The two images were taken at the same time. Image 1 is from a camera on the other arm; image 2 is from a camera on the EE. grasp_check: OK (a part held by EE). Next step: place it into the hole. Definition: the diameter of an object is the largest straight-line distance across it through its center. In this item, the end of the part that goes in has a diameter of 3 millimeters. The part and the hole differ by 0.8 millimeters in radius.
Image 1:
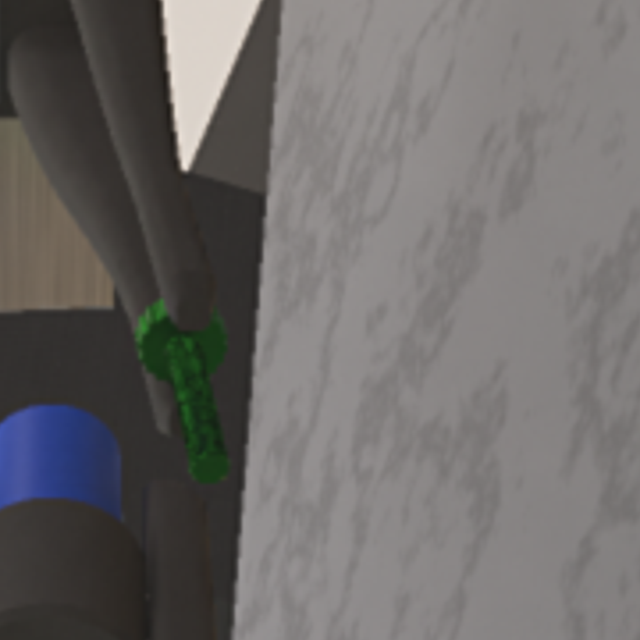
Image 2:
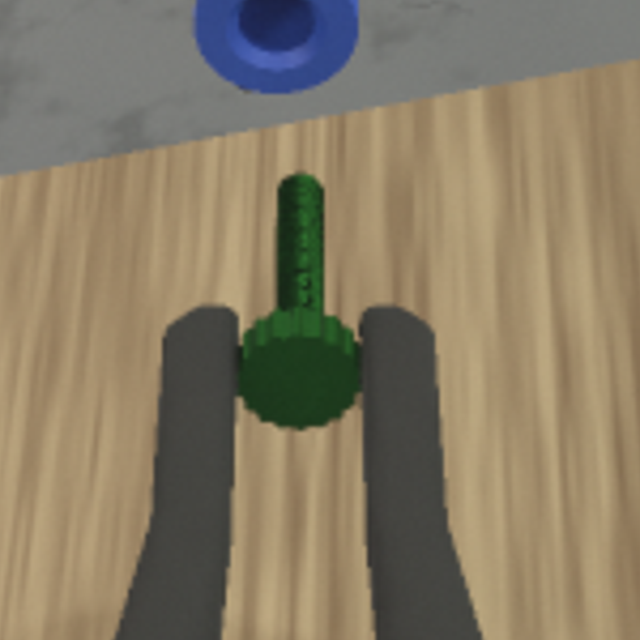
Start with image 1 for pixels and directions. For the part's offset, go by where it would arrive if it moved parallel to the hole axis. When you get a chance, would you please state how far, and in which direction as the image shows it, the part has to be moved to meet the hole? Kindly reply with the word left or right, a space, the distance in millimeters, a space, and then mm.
left 11 mm

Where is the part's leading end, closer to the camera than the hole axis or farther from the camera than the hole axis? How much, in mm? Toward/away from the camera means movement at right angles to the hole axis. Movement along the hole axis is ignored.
Farther, 2 mm

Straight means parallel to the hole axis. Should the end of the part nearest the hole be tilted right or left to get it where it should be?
left

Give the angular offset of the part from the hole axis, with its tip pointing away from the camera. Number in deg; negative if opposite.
0.7
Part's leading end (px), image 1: [210, 469]
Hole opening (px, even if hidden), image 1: [52, 460]
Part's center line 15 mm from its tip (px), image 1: [184, 354]
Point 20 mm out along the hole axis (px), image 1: [55, 311]
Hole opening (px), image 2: [276, 29]
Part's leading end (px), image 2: [300, 190]
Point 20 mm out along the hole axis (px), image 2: [273, 257]
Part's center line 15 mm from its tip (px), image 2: [299, 345]
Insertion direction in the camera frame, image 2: [0.01, -0.68, 0.74]
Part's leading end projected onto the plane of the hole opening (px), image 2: [300, 177]
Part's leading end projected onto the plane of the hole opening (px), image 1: [211, 480]

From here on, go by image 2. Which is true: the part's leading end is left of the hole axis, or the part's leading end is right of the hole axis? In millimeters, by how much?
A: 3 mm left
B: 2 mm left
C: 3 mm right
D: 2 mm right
D

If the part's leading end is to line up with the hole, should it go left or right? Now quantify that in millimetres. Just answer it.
Left, 2 mm
